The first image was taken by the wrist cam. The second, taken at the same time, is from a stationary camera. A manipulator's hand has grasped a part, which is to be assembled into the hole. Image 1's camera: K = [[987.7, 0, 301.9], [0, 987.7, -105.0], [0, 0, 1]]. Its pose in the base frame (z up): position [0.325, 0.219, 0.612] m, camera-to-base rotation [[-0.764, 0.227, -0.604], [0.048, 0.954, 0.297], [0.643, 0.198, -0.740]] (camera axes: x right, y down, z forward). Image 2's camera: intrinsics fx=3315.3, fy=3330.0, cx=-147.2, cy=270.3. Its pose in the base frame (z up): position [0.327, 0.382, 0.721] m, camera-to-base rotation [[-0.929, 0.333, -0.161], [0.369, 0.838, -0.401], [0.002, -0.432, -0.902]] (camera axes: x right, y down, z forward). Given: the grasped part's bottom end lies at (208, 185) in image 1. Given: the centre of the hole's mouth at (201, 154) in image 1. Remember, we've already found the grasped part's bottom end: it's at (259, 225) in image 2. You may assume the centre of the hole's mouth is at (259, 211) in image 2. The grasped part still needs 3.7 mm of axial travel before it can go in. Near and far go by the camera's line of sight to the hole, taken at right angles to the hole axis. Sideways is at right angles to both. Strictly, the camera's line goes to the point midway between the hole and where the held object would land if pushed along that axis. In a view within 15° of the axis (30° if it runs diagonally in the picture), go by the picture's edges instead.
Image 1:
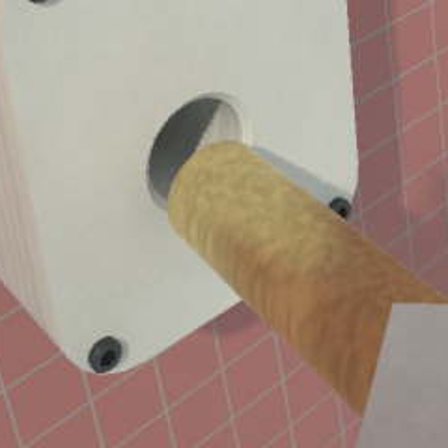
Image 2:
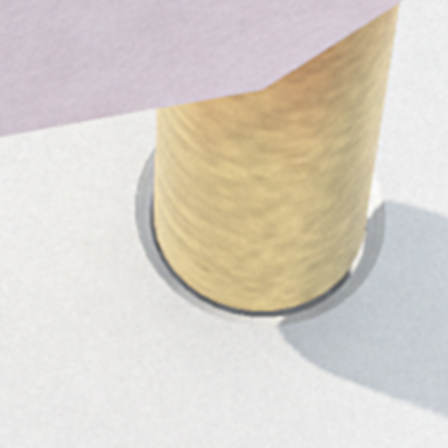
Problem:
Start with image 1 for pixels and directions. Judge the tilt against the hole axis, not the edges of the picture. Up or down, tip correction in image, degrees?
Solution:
Down 3°
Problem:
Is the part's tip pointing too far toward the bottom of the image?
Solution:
No
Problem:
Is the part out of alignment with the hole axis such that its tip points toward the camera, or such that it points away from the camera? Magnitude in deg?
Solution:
Away, 3°
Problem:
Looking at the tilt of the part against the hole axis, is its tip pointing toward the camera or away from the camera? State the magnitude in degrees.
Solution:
Away, 3°
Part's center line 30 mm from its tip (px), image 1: (342, 302)
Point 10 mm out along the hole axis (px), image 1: (244, 183)
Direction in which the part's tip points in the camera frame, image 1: [-0.58, -0.21, 0.79]
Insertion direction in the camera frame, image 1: [-0.64, -0.20, 0.74]
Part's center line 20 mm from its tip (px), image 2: (270, 95)
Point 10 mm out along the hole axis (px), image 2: (276, 146)
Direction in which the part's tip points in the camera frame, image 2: [0.08, 0.41, 0.91]
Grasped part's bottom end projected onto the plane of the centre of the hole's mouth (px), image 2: (253, 248)
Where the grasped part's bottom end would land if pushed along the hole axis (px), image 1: (193, 174)
